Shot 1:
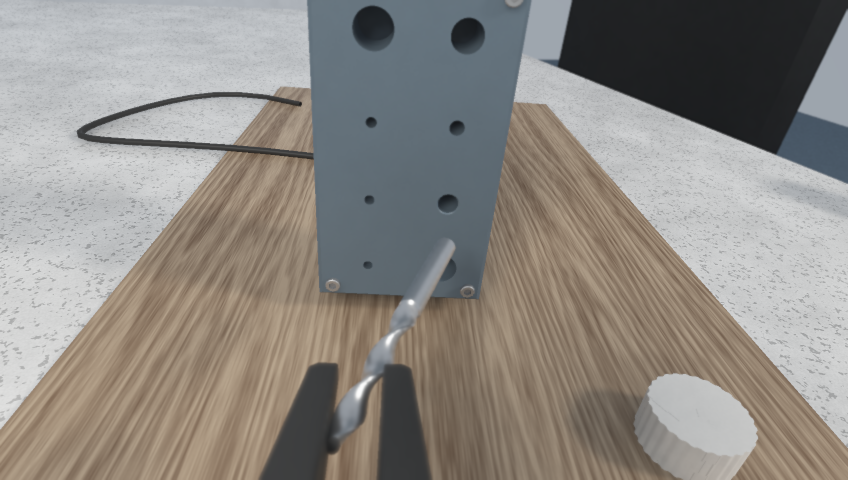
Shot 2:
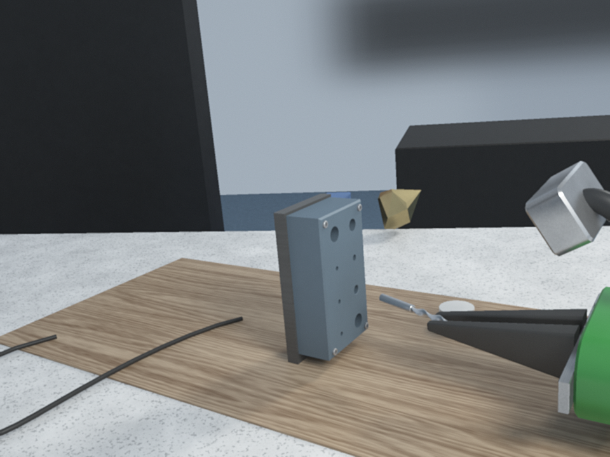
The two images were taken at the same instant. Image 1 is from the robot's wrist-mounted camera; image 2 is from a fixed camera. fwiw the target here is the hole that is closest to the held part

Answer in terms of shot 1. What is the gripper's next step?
Tilt the held part's back end 20° right and 4° to the far side, pivoting on its leading end. Move the held part 2.5 mm right and 1.7 mm to the near side. Then slide it straight in.
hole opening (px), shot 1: (448, 204)
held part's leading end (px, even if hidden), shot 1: (446, 245)
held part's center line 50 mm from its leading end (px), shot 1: (383, 355)
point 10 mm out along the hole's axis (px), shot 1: (450, 218)
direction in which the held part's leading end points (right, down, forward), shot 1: [0.32, -0.49, 0.81]
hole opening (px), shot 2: (356, 289)
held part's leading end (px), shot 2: (381, 297)
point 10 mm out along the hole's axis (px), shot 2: (367, 291)
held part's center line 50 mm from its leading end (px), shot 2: (429, 315)
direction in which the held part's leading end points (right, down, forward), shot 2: [-0.60, -0.18, 0.78]
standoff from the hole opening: 23.2 mm
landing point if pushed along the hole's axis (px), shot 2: (355, 293)
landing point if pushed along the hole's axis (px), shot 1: (441, 209)

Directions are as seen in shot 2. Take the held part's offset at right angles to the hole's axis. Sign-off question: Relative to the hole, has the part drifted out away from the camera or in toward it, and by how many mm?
In toward the camera, 0.9 mm

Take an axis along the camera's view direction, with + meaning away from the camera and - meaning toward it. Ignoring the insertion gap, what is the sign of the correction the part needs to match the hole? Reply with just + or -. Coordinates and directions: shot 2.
+
